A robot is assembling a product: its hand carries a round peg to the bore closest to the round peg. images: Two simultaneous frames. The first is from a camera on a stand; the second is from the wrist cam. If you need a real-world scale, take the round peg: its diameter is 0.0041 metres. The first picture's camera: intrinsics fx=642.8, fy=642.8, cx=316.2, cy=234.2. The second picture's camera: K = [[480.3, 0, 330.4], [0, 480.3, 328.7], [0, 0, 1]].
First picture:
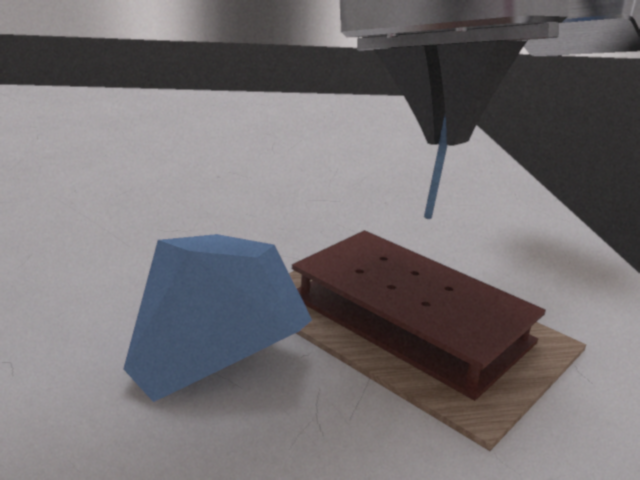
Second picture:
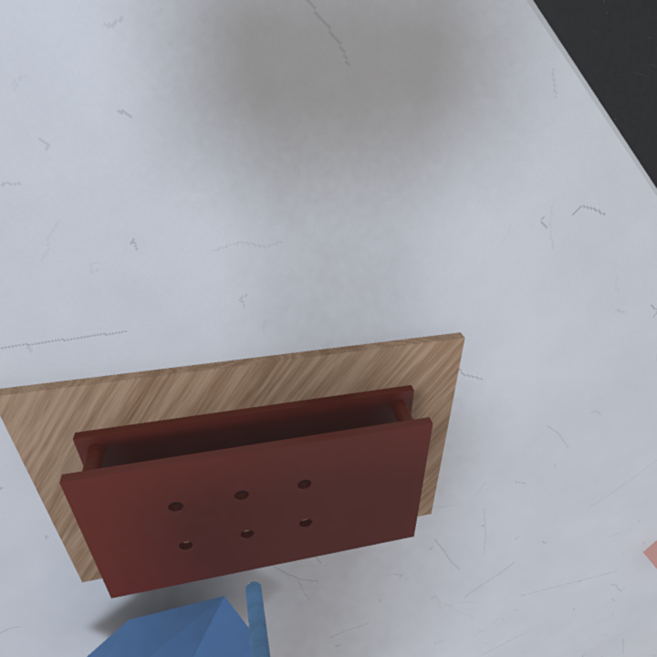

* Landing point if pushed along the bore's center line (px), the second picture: (244, 491)
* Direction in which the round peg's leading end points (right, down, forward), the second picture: [-0.24, -0.48, 0.85]
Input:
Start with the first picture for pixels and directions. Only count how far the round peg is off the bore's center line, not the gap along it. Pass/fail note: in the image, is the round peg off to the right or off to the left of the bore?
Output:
Off to the right
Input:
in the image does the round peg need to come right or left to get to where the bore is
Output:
left
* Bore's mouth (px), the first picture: (415, 272)
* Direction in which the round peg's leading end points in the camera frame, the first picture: [-0.12, 0.90, 0.43]
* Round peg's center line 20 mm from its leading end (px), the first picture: (435, 179)
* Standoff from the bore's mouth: 0.030 m
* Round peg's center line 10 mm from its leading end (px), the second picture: (257, 623)
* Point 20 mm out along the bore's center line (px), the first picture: (420, 237)
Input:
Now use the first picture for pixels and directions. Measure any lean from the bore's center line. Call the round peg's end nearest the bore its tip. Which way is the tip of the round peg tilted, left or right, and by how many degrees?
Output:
Left, 3.0 degrees
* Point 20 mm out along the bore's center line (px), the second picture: (246, 554)
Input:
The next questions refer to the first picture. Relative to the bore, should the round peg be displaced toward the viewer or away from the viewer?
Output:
Toward the viewer
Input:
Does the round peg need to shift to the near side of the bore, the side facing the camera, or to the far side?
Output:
near
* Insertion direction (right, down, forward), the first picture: [-0.06, 0.89, 0.45]
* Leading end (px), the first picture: (427, 218)
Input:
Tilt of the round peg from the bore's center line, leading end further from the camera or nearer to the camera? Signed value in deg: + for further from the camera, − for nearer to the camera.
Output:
-2.2
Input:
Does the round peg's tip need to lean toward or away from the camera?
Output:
It needs to lean away from the camera.
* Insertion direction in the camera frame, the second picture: [-0.22, -0.53, 0.82]
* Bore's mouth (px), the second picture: (241, 496)
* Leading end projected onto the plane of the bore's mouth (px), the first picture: (419, 272)
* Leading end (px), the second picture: (252, 585)
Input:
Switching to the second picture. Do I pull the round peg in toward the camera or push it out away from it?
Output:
Push it out away from the camera, 2 mm.
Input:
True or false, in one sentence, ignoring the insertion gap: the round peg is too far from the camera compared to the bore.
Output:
False, it is not too far from the camera.
